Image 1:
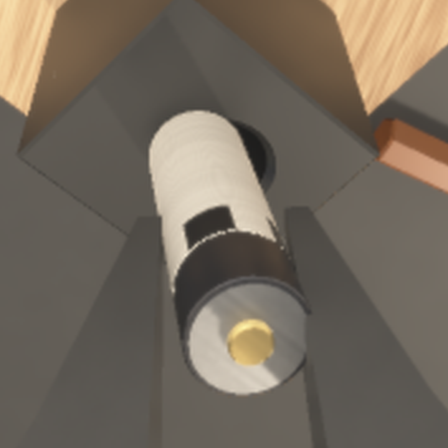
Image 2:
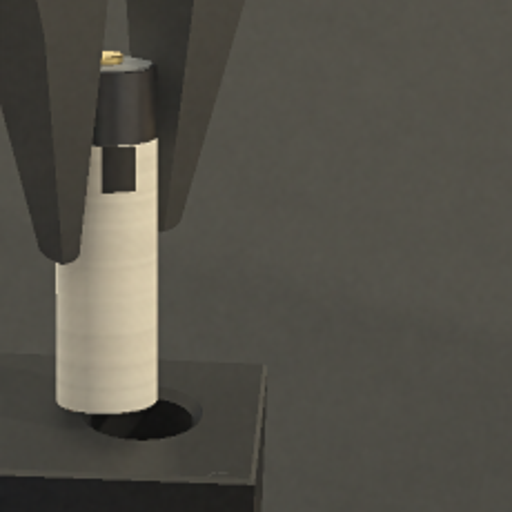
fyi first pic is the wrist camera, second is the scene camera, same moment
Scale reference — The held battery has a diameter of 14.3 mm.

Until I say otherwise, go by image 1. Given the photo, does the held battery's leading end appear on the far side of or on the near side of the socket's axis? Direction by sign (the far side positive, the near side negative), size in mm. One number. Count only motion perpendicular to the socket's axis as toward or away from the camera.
-4
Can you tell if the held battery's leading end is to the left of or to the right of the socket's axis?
Left
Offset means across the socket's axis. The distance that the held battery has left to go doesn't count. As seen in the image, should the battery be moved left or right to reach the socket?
Right
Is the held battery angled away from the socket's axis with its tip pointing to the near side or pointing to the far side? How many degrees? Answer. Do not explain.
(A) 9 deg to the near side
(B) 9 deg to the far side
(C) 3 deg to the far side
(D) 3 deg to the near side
B
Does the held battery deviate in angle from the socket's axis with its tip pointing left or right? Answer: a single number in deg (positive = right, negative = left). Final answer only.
-6
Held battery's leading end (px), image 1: [196, 154]
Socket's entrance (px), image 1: [220, 167]
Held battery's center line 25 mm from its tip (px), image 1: [218, 230]
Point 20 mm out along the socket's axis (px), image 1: [224, 249]
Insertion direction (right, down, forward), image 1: [-0.05, -0.38, 0.92]
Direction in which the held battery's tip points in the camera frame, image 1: [-0.15, -0.22, 0.96]
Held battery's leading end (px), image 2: [107, 402]
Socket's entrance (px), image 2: [142, 412]
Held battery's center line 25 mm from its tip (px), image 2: [106, 234]
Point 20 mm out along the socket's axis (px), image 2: [145, 287]
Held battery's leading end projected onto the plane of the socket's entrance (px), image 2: [107, 410]
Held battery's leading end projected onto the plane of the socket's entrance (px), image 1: [195, 149]
